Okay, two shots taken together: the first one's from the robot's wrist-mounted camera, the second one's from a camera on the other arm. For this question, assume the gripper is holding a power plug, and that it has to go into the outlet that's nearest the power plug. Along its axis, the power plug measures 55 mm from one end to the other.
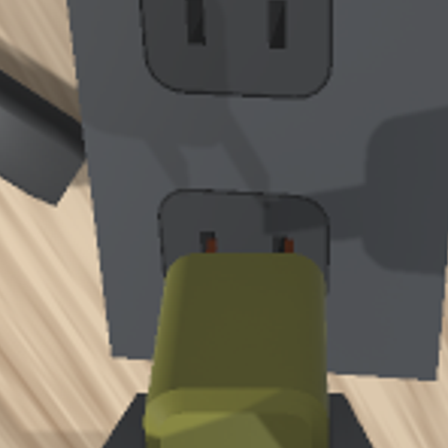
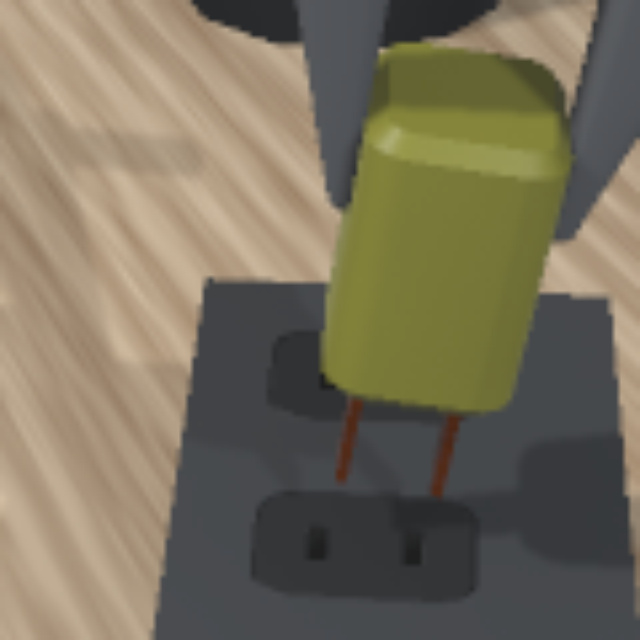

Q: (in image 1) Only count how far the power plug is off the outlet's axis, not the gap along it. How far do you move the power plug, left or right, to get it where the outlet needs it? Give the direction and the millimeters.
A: 1 mm left
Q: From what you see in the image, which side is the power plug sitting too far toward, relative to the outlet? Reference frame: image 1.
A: The right
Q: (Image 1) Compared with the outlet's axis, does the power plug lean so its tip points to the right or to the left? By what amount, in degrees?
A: 6.6° left
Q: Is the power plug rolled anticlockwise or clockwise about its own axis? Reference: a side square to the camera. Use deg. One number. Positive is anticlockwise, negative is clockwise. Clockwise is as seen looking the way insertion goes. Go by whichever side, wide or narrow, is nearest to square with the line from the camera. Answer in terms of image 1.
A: 4.5
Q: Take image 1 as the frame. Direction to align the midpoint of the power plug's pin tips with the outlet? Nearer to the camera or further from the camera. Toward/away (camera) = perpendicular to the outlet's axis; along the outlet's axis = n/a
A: Further
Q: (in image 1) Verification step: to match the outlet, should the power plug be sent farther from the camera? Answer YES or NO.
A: YES
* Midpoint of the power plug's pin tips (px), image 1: (251, 254)
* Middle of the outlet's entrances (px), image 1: (244, 252)
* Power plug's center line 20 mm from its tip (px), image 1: (247, 324)
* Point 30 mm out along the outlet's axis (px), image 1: (214, 355)
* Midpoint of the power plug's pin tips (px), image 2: (388, 477)
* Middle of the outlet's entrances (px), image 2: (364, 545)
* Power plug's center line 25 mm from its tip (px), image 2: (424, 315)
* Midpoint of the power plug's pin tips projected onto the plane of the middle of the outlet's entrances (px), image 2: (384, 525)
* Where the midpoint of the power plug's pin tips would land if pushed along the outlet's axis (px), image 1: (257, 230)
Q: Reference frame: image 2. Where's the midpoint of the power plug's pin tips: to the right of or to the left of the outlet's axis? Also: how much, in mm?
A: 2 mm right
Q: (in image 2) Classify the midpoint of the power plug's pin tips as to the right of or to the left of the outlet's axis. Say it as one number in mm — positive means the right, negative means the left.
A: 2
